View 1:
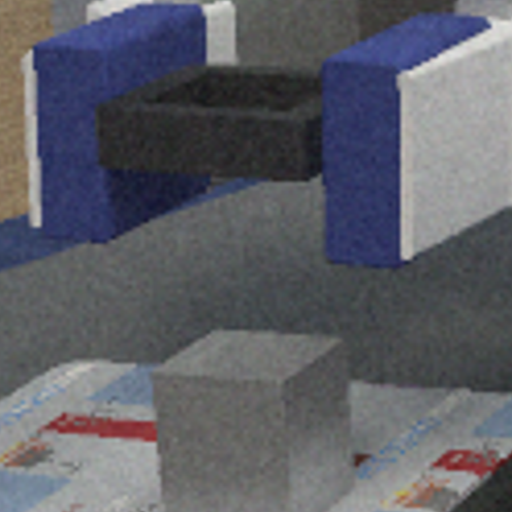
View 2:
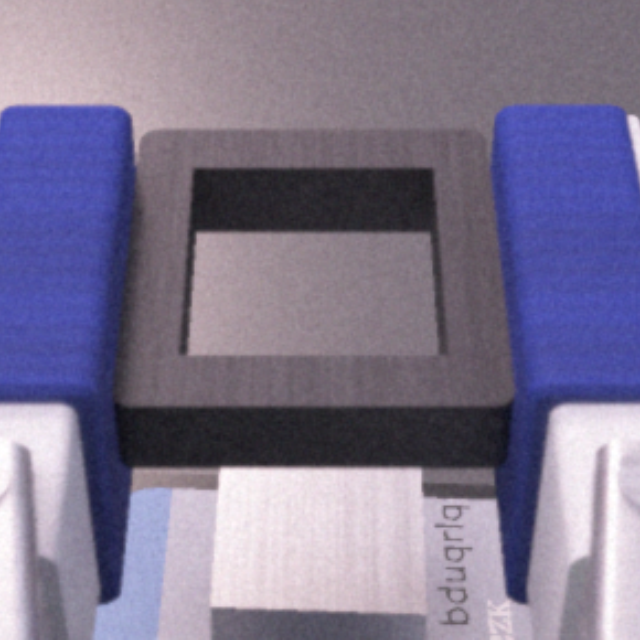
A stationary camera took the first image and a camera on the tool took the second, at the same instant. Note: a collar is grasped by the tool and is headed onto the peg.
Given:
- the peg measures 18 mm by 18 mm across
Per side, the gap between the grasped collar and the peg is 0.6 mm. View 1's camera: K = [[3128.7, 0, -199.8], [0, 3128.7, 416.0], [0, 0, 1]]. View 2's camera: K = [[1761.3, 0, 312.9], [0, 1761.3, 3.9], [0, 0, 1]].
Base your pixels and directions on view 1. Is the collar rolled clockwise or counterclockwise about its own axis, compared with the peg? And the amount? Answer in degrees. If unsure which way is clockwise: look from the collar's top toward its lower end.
counterclockwise, 1.0°
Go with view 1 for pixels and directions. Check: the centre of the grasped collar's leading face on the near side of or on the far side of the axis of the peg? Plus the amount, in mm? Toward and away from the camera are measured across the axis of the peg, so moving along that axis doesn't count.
0 mm
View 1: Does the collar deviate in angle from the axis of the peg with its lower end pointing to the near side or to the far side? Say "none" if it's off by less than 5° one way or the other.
none
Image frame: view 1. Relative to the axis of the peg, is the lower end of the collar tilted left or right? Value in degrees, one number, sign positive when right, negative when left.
-2.7
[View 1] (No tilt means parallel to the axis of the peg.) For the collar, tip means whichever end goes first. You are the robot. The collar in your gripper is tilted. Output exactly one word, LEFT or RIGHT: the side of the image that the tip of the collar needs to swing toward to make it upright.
RIGHT
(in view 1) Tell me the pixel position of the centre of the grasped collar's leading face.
[248, 150]
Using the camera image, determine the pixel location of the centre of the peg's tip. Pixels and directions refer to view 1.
[248, 354]
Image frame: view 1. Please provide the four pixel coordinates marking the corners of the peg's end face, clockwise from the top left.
[150, 371], [216, 328], [345, 338], [282, 382]
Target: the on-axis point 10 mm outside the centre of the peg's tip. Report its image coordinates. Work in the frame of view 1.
[242, 277]
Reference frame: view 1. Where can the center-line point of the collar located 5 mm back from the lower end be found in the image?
[247, 109]
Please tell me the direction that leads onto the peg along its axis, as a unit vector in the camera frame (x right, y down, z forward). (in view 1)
[0.12, 0.94, 0.31]
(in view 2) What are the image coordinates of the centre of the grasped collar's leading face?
[313, 322]
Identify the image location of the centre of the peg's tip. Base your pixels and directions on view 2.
[320, 520]
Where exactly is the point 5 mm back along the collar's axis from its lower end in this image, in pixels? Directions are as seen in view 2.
[313, 277]
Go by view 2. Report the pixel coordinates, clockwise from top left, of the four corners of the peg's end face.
[222, 434], [420, 442], [426, 614], [210, 606]
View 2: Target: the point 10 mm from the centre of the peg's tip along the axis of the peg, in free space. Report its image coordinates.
[324, 445]
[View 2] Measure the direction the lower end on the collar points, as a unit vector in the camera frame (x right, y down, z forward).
[0.00, 0.78, 0.62]
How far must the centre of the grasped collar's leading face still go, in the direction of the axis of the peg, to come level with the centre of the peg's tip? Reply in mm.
26 mm
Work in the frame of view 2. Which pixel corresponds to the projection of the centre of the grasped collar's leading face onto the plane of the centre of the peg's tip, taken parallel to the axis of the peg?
[302, 531]
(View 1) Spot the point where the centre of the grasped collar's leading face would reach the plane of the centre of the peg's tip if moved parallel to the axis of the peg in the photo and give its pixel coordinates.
[263, 352]
